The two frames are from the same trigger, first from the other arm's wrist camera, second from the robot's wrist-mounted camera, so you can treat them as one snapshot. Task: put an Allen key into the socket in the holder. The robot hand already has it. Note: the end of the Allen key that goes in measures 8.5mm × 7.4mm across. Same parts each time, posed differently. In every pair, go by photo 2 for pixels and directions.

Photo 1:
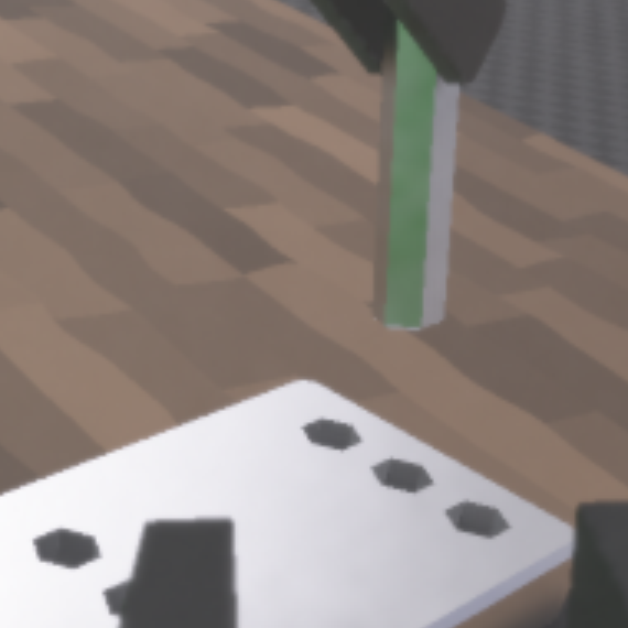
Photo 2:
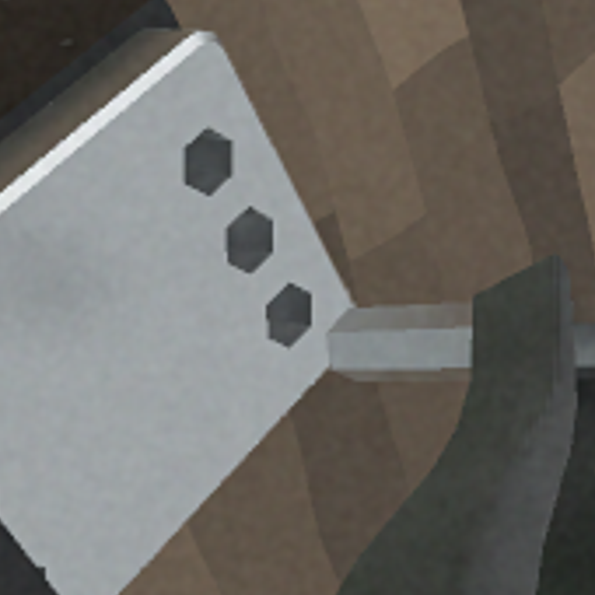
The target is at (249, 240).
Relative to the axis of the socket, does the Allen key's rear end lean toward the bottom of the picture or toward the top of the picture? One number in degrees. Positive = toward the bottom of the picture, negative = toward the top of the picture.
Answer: -8
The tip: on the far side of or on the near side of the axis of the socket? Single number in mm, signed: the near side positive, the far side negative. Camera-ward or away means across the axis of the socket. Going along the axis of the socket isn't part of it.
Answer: 5.2

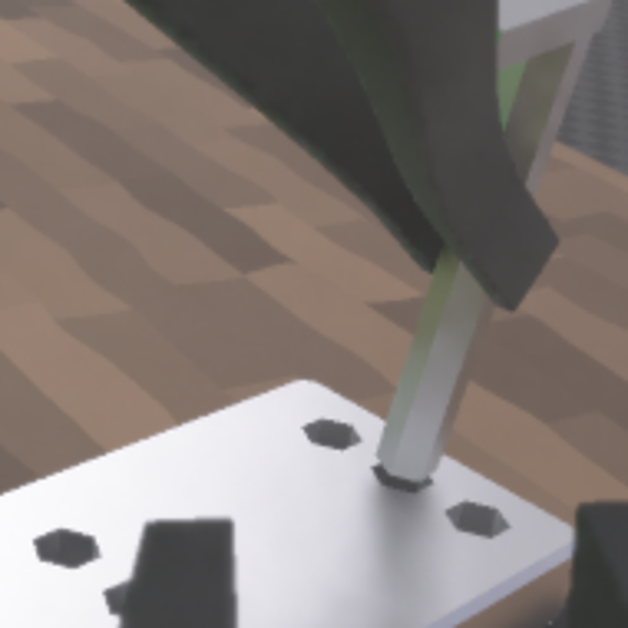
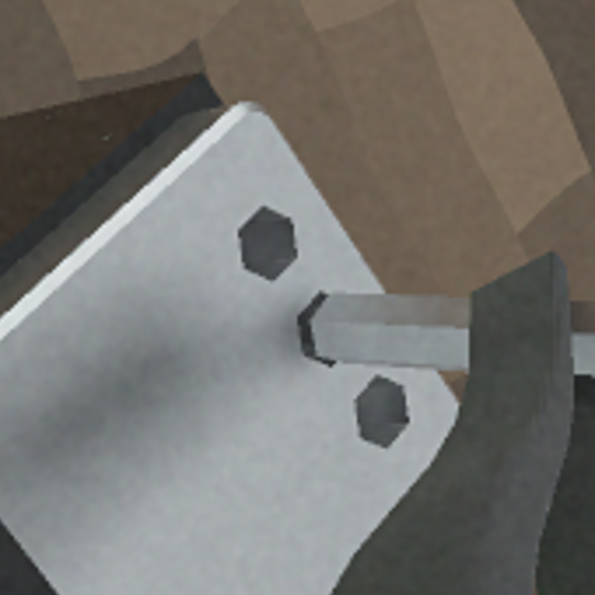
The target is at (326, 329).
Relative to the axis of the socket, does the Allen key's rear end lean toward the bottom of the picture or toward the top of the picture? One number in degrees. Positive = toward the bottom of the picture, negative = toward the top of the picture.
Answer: 4
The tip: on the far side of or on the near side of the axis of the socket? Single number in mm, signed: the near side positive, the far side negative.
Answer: -0.1

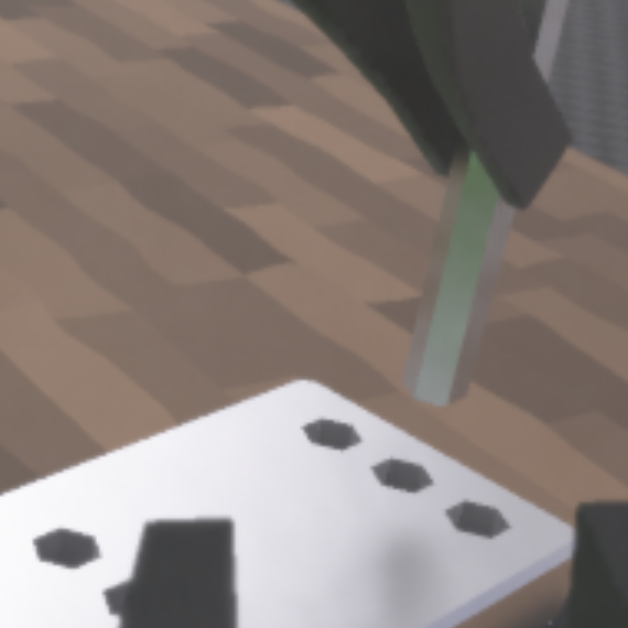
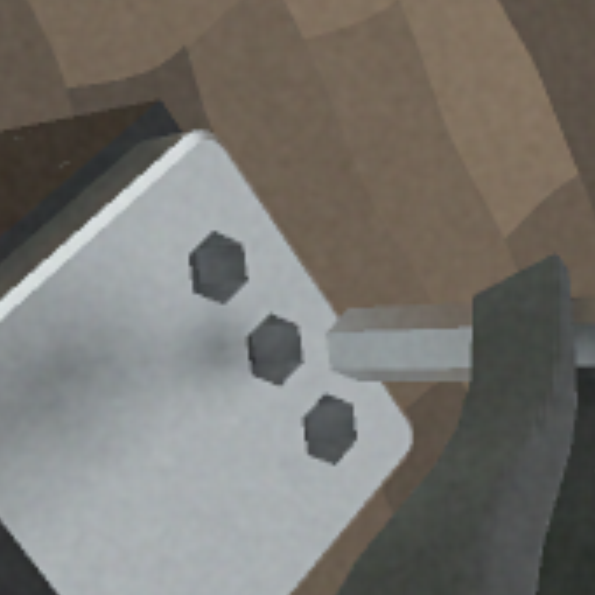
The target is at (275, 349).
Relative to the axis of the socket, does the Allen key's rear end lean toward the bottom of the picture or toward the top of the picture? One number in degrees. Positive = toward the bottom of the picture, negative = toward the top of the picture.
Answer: 0
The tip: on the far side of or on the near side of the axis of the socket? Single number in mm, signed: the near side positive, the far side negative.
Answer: -1.7

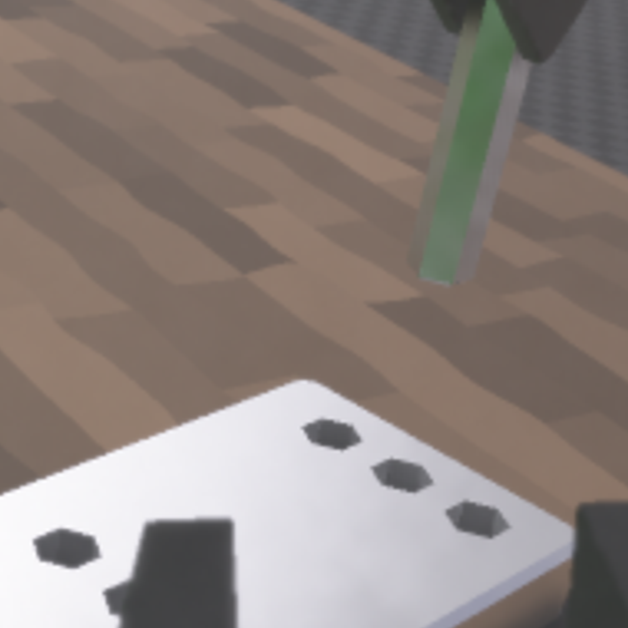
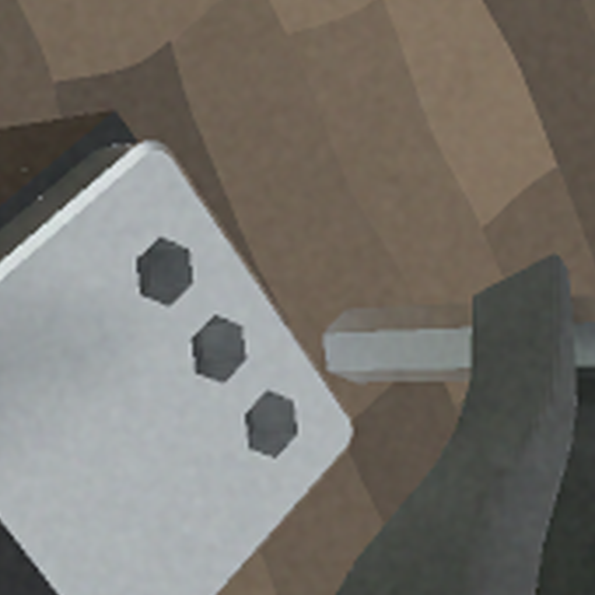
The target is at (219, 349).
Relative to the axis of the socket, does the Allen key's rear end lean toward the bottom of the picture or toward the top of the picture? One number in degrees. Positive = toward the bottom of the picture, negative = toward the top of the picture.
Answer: -2
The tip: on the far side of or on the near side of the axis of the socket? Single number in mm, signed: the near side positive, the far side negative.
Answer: 1.2
